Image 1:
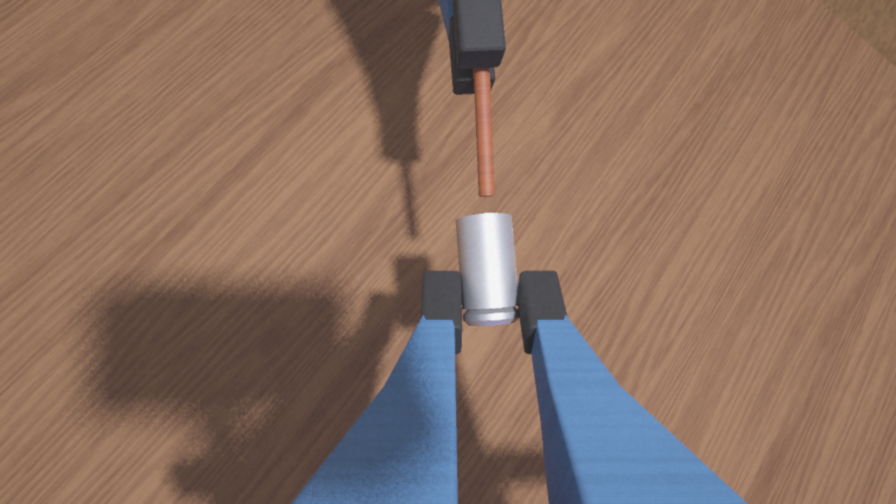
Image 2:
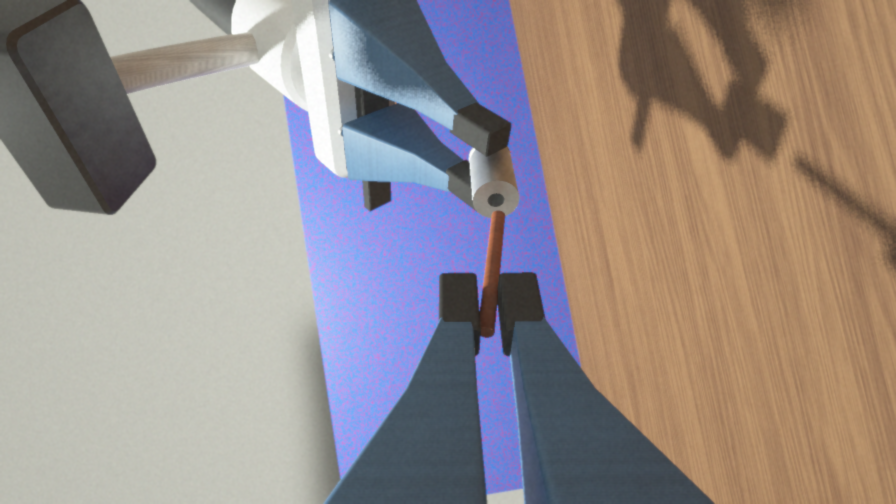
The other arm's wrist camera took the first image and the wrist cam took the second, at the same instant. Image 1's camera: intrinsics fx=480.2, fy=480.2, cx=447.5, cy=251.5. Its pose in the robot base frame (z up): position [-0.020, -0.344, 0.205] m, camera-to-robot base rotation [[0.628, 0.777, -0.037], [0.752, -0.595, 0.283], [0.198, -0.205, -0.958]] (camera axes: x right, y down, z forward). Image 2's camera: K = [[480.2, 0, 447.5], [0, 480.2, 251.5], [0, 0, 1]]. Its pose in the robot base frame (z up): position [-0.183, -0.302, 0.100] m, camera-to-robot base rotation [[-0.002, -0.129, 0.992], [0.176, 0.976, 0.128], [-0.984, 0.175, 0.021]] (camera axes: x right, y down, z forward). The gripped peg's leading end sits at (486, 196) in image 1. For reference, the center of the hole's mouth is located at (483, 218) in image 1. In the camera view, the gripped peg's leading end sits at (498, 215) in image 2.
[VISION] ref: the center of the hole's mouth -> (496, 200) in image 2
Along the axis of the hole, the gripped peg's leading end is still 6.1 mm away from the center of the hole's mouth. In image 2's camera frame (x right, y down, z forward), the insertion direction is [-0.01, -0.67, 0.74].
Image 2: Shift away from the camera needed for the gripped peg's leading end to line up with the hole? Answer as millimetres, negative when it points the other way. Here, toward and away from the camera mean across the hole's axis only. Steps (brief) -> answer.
Image 2: tip at (498, 215), hole at (496, 200)
Image 1: tip at (486, 196), hole at (483, 218)
Let g be the gap along the axis, d the offset away from image 2's camera, and s the offset to the right in image 2
s ≈ 0.1 mm
In image 2 it looks 4.9 mm out along the axis: 0.6 g + 0.8 d = 4.9
In image 1 it looks 5.9 mm out along the axis: 0.99 g - 0.05 d - 0.15 s = 5.9
Solving: g = 6.1 mm, d = 1.6 mm
=> -1.6

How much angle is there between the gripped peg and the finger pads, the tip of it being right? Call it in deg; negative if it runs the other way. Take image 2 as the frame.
9
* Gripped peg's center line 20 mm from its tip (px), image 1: (483, 121)
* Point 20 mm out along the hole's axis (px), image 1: (477, 146)
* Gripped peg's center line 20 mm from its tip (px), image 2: (493, 258)
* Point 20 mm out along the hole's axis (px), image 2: (501, 240)
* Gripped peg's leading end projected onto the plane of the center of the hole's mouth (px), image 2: (496, 203)
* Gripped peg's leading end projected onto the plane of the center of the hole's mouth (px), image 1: (488, 218)

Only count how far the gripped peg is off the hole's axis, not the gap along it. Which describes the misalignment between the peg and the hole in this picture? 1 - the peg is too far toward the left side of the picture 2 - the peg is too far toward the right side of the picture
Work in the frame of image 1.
2

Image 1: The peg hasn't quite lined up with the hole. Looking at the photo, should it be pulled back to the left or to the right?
It should be pulled back to the left.

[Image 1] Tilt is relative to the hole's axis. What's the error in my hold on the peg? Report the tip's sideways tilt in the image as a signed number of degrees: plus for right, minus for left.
-2°
